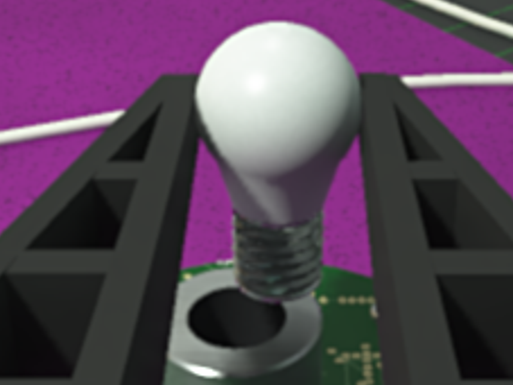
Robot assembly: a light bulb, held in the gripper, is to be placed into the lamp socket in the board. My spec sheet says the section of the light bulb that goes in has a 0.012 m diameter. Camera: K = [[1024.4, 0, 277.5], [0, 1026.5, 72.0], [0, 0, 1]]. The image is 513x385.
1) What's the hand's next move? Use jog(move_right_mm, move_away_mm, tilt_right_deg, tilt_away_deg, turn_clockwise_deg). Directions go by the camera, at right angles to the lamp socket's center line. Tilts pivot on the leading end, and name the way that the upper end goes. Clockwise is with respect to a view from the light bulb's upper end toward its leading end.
jog(-5.6, 0.4, -1, 0, 0)
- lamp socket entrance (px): (236, 316)
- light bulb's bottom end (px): (278, 277)
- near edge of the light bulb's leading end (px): (279, 303)
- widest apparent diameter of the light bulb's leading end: 87 px
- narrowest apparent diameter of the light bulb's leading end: 51 px
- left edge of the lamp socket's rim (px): (186, 317)
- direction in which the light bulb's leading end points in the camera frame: [0.00, 0.91, 0.41]
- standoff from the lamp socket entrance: 6.4 mm
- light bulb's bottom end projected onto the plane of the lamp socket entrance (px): (278, 316)
